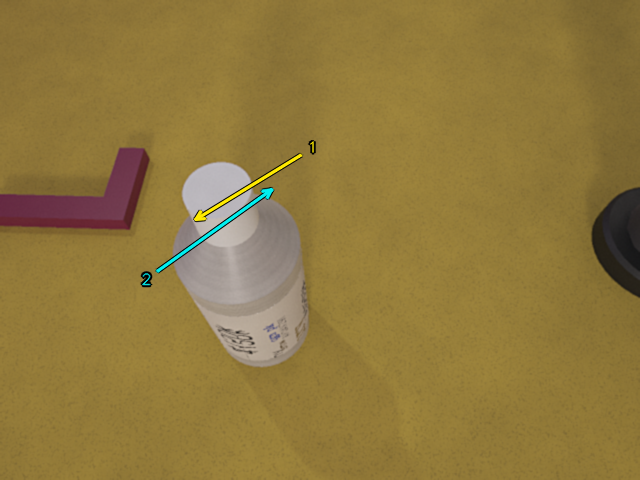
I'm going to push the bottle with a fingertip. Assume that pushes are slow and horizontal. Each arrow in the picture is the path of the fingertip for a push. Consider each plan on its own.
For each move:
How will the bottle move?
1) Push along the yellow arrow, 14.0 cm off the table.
It starts to tip over.
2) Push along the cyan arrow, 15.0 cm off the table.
It starts to tip over.
